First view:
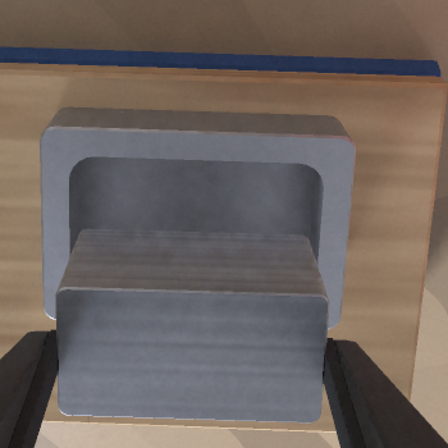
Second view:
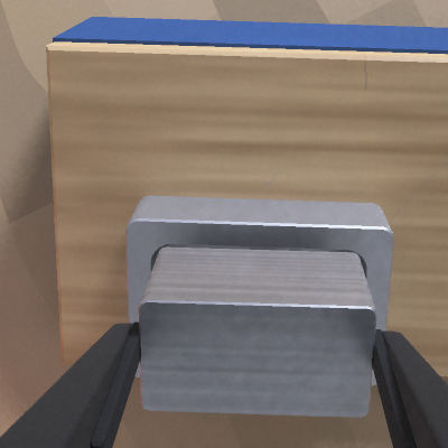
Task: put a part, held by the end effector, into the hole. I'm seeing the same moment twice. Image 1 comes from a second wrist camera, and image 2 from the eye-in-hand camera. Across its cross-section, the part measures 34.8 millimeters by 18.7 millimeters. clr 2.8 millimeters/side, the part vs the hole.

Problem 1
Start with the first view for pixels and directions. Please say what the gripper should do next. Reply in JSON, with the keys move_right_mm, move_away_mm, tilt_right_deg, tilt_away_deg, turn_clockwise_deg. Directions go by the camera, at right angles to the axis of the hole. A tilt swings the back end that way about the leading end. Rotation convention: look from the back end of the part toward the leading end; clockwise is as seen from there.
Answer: {"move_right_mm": 0.1, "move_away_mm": -5.8, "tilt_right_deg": 0, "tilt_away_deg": 0, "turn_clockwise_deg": 0}
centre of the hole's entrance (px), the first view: (194, 232)
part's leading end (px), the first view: (192, 288)
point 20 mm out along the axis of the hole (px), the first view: (193, 284)
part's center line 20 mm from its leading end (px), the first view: (190, 353)
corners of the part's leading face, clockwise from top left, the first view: (78, 227), (310, 234), (302, 346), (79, 339)
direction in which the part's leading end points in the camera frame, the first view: [0.02, -0.29, 0.96]
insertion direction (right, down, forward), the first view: [0.02, -0.29, 0.96]
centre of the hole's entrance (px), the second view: (257, 306)
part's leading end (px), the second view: (257, 298)
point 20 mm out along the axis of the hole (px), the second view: (255, 361)
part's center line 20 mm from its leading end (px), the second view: (256, 357)
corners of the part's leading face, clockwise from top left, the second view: (158, 246), (360, 252), (353, 348), (159, 343)
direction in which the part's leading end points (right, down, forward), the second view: [0.02, -0.29, 0.96]
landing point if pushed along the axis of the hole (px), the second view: (258, 278)
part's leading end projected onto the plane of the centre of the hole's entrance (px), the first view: (193, 265)
